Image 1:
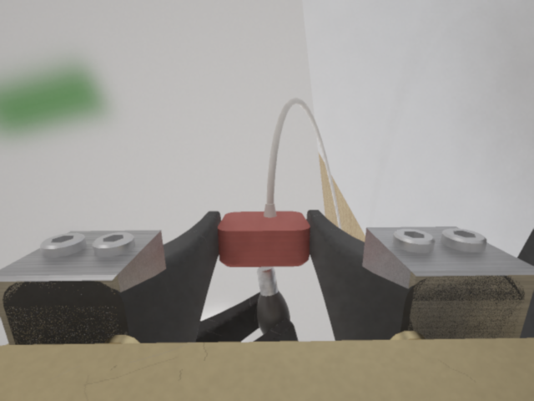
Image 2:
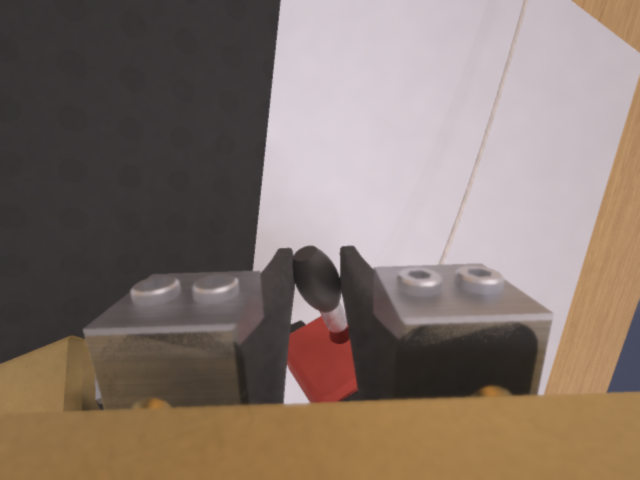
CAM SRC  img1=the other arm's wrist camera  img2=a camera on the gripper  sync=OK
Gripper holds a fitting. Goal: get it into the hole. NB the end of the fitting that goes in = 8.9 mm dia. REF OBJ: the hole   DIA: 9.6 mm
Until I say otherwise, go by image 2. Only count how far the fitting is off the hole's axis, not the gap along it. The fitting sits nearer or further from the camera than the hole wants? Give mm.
Nearer, 2.9 mm.
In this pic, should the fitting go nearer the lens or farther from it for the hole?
Farther
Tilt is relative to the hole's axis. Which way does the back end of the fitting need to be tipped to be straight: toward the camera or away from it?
The back end needs to be tipped toward the camera.
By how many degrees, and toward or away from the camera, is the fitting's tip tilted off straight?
5 degrees, toward the camera.
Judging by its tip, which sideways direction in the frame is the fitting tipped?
Right
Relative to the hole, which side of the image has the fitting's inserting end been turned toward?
Right
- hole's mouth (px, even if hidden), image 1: (270, 248)
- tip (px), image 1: (265, 267)
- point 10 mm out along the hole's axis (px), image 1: (270, 267)
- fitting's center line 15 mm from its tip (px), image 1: (270, 297)
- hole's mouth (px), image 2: (340, 334)
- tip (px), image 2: (338, 325)
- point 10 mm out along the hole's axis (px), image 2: (337, 318)
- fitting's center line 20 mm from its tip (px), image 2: (321, 289)
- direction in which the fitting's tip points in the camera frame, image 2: [0.34, 0.80, 0.50]
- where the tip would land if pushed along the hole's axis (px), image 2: (340, 340)
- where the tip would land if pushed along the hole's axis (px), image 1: (265, 249)
